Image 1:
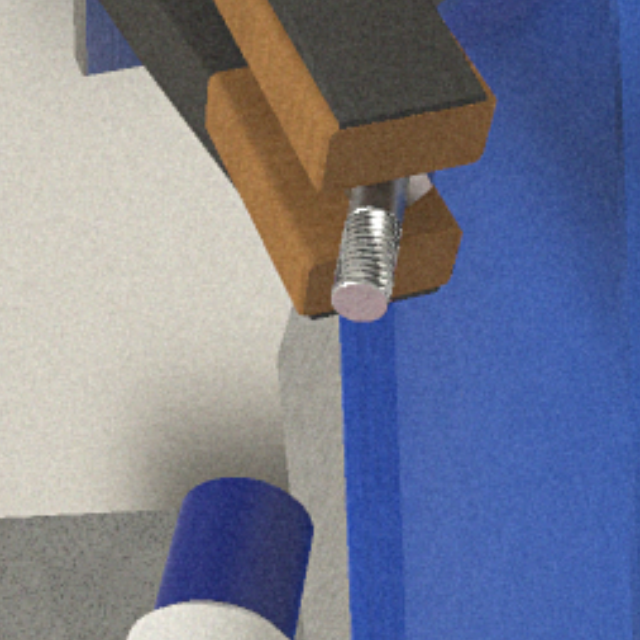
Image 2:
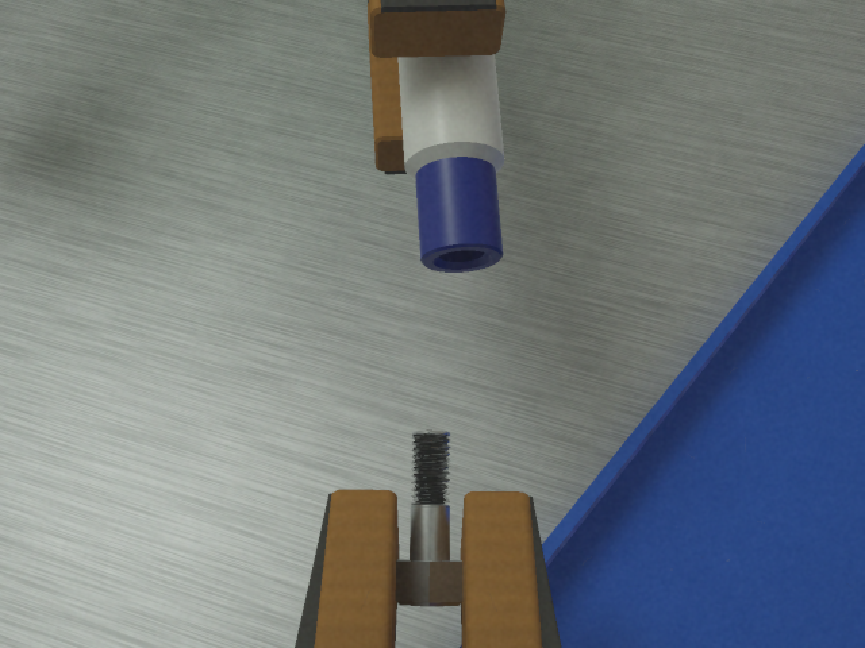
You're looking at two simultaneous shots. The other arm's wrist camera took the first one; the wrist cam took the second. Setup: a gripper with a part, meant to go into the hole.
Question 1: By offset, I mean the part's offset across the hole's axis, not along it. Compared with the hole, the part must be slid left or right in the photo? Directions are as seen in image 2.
Right
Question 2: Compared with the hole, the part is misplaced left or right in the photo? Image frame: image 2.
Left
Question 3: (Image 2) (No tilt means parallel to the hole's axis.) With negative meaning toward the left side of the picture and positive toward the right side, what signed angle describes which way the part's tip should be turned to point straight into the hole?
-4°
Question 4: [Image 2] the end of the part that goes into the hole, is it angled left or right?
right
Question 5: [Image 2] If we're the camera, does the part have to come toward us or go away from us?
toward us
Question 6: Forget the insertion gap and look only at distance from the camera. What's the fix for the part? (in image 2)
Move it toward the camera.
